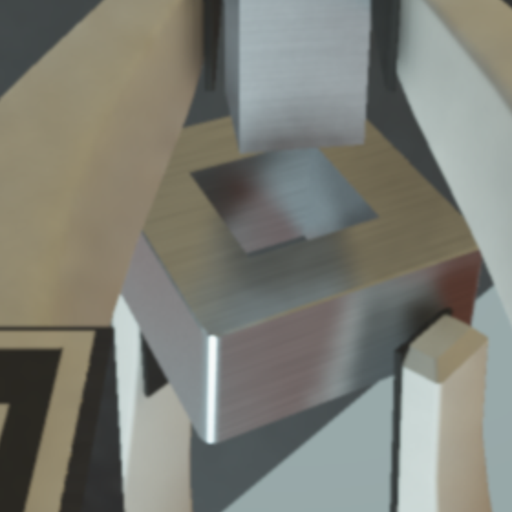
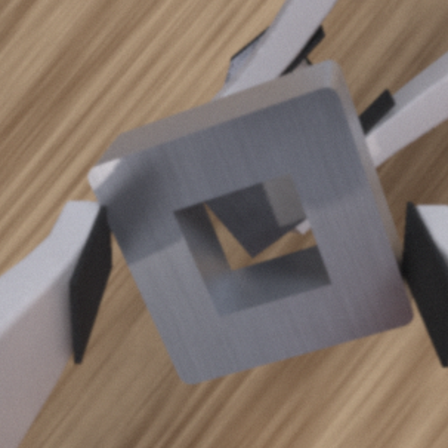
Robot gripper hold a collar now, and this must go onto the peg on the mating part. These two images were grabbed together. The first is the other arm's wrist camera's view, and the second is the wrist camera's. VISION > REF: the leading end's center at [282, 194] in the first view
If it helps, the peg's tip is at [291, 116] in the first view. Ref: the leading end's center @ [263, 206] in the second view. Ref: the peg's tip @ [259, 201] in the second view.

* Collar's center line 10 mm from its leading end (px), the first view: [279, 248]
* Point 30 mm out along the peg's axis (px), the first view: [288, 285]
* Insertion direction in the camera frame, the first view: [0.02, -0.91, -0.41]
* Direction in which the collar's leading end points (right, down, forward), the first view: [0.05, -0.88, -0.46]
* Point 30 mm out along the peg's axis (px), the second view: [253, 262]
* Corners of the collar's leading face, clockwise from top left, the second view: [111, 136], [337, 56], [411, 274], [200, 335]
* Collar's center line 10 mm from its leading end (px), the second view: [258, 227]
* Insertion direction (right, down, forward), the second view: [0.05, -0.40, 0.91]
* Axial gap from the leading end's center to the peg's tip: 11.2 mm
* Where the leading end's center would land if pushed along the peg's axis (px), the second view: [265, 186]
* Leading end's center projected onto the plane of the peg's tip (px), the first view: [283, 127]
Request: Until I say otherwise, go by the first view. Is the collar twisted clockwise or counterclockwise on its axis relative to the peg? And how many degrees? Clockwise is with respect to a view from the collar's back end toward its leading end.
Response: 18.2° clockwise
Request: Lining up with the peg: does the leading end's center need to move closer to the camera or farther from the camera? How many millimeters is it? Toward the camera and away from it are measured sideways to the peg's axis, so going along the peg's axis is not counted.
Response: 3.1 mm farther
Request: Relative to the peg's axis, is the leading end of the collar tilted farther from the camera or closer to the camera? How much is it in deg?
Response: 3.5° closer
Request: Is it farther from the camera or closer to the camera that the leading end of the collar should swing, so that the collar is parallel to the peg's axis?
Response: Farther
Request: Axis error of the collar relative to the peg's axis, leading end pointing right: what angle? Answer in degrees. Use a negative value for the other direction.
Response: 1.8
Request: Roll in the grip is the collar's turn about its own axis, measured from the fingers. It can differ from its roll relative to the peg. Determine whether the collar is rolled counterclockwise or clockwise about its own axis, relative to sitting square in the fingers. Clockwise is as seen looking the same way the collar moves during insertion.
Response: Counterclockwise
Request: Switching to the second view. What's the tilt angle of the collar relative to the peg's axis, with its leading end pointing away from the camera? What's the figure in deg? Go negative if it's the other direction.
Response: -1.8
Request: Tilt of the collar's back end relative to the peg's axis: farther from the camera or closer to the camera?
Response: Farther
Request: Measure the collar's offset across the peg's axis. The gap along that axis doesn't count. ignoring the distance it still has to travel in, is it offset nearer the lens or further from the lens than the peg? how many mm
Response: nearer the lens, 3.1 mm
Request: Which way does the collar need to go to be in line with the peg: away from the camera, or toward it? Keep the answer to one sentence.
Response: It needs to go away from the camera.
